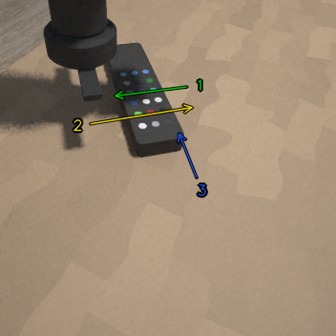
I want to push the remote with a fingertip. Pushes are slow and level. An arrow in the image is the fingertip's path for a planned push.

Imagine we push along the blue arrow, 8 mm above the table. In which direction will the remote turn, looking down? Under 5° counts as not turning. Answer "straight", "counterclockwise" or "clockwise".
straight
